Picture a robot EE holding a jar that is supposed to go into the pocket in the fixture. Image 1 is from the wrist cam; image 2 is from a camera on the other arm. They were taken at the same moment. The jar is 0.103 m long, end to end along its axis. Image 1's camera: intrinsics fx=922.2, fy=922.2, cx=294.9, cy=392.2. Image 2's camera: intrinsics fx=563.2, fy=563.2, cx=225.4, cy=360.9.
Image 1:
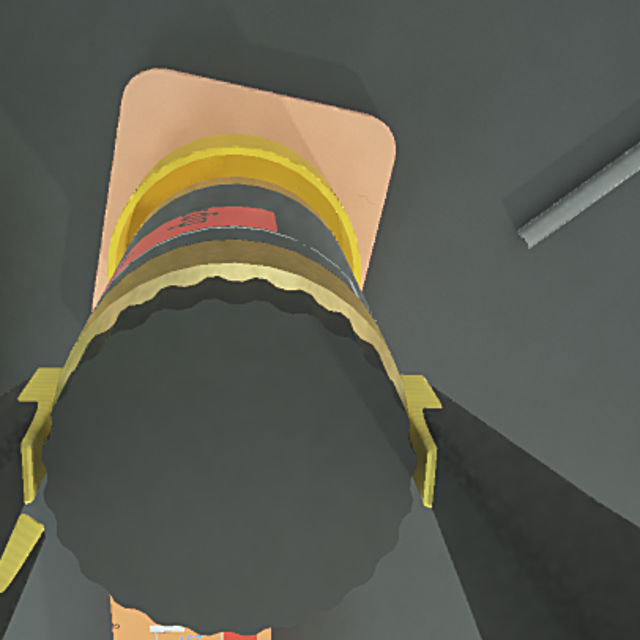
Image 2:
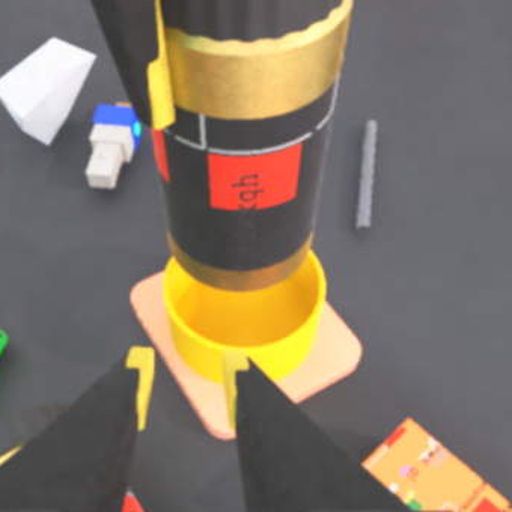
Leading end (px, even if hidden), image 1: [236, 288]
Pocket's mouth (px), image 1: [235, 276]
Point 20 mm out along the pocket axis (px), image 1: [234, 296]
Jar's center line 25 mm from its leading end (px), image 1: [235, 318]
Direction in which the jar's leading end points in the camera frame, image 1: [-0.05, -0.36, 0.93]
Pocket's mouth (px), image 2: [243, 282]
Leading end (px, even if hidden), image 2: [239, 238]
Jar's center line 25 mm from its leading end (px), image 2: [240, 188]
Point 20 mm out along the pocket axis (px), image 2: [244, 250]
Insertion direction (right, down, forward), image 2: [0.01, 0.49, 0.87]
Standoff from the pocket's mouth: 24.2 mm
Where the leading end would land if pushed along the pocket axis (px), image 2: [239, 277]
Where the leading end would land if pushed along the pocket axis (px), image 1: [236, 265]
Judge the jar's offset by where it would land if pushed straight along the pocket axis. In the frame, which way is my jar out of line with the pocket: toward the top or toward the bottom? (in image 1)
top
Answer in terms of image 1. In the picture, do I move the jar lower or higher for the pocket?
Move it lower in the picture.
